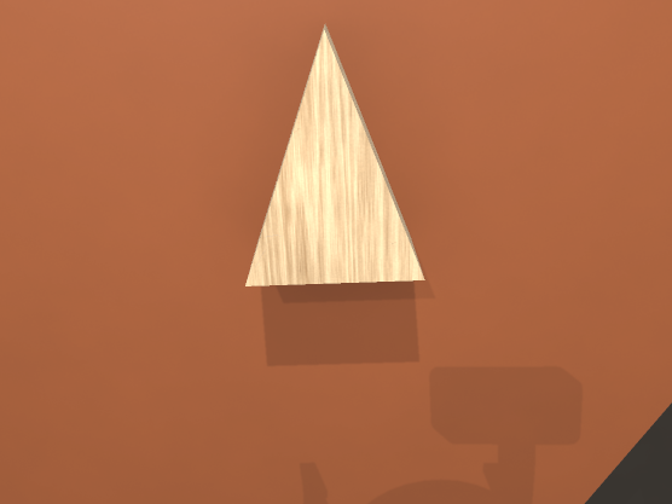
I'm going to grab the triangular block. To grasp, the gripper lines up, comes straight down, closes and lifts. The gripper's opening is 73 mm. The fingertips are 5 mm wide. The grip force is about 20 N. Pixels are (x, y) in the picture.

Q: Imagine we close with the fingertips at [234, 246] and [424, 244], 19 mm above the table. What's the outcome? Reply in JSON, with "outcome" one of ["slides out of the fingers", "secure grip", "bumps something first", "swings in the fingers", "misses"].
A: {"outcome": "secure grip"}
